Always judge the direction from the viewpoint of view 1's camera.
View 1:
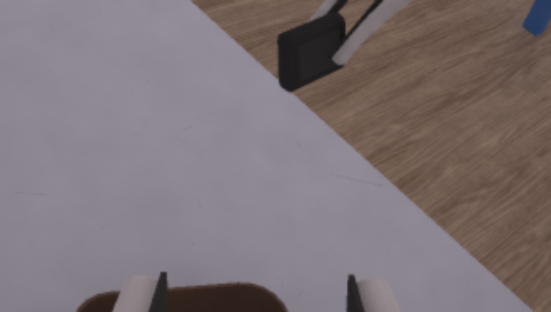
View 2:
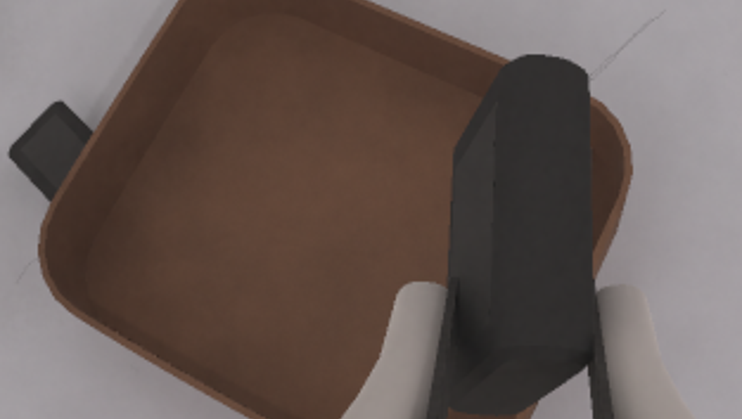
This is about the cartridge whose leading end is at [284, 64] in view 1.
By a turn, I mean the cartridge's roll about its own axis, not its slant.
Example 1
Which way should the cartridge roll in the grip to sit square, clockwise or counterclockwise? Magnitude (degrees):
17° clockwise
